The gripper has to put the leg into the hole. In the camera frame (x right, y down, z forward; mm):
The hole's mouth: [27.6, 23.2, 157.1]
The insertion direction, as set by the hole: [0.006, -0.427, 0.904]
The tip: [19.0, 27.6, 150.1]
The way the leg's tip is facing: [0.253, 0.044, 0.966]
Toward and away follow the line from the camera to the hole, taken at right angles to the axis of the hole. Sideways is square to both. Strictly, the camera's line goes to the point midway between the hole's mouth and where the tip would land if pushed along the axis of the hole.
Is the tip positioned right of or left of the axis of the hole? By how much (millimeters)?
left, 9 mm
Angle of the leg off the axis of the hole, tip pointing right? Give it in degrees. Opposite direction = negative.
7
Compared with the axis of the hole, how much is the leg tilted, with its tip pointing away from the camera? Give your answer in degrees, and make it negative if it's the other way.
30
